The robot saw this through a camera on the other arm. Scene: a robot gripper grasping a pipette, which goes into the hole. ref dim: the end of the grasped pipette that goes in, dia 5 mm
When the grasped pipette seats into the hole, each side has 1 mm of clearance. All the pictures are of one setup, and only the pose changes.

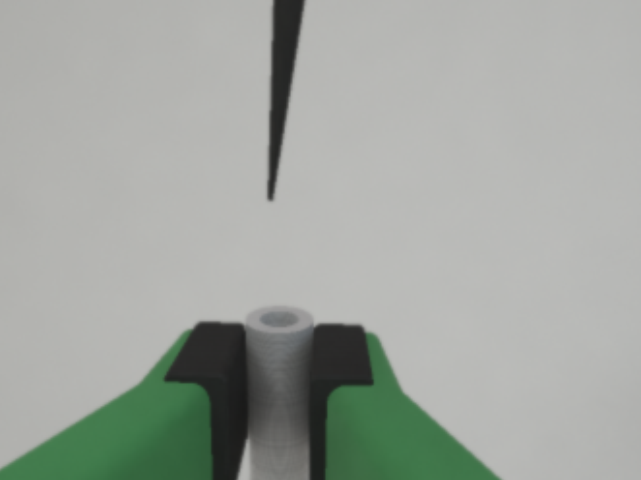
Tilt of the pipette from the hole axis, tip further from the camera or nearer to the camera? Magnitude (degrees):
nearer, 5.7 degrees
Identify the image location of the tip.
[270, 200]
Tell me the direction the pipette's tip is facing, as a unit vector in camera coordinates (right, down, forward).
[-0.11, 0.92, 0.38]

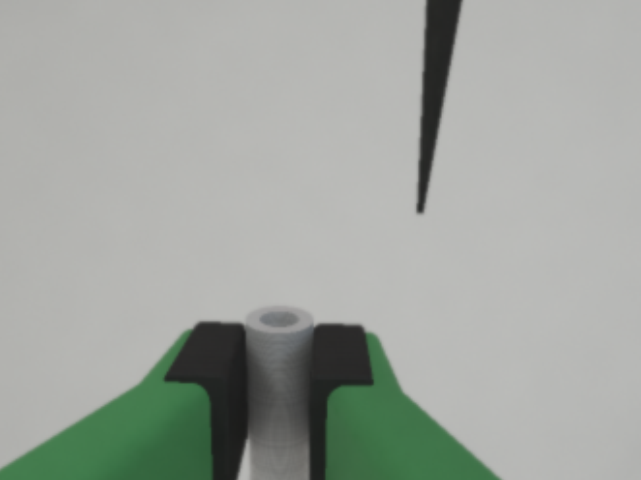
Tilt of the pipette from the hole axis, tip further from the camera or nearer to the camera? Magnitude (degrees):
further, 1.3 degrees
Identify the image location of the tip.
[420, 213]
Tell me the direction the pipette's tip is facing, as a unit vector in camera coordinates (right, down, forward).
[-0.04, 0.87, 0.50]

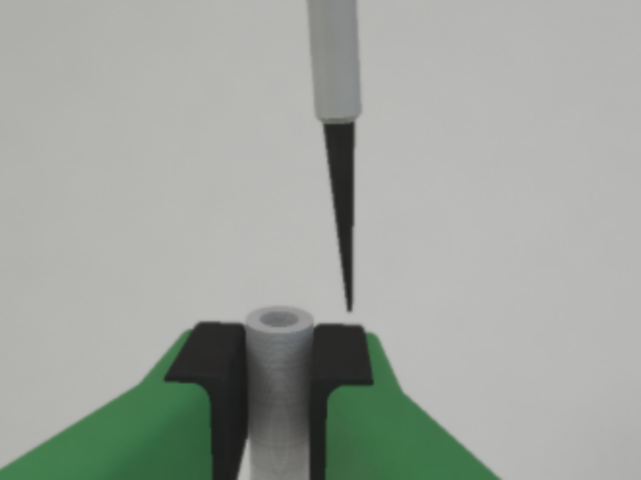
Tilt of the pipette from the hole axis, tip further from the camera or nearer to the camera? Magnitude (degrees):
nearer, 1.1 degrees
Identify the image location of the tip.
[349, 311]
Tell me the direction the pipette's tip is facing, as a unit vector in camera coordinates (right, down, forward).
[0.08, 0.89, 0.46]

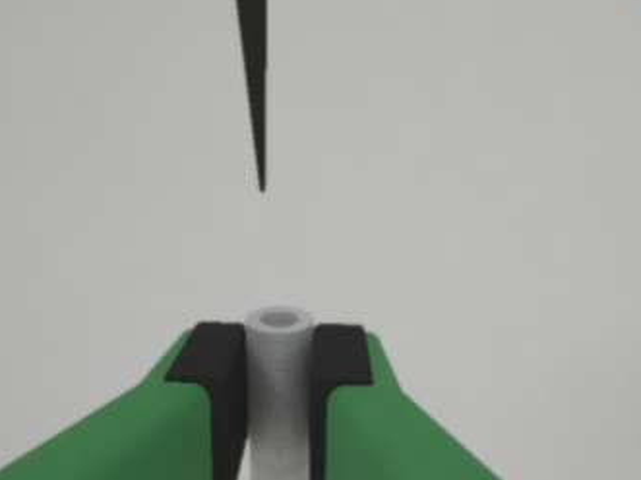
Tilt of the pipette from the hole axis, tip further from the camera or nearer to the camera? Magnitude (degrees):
0.0 degrees
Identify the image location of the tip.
[262, 192]
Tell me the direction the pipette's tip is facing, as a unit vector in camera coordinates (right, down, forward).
[0.03, 0.88, 0.48]

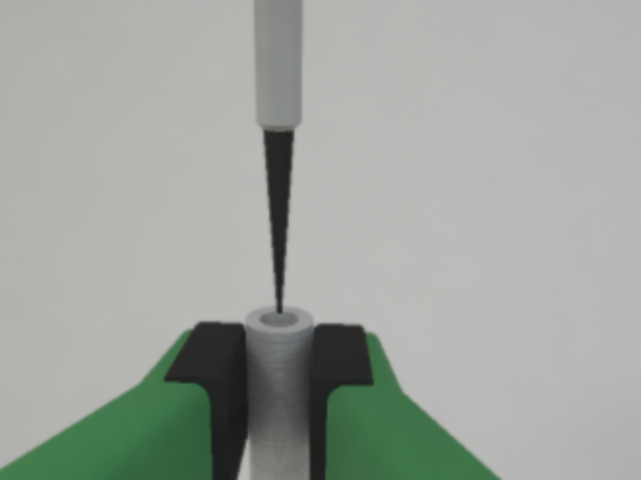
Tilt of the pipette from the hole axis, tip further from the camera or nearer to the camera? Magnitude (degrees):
0.0 degrees
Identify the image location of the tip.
[279, 312]
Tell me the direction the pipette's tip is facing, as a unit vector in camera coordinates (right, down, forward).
[-0.01, 0.88, 0.48]

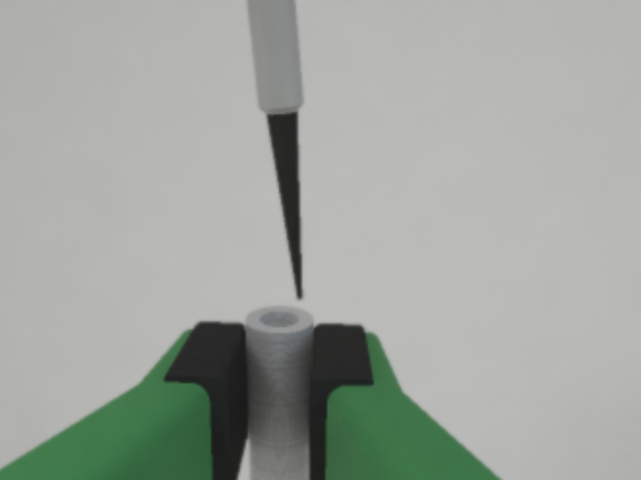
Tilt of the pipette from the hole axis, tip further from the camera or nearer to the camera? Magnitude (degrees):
nearer, 1.6 degrees
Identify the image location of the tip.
[299, 298]
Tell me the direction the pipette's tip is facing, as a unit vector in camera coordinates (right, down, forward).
[0.09, 0.89, 0.45]
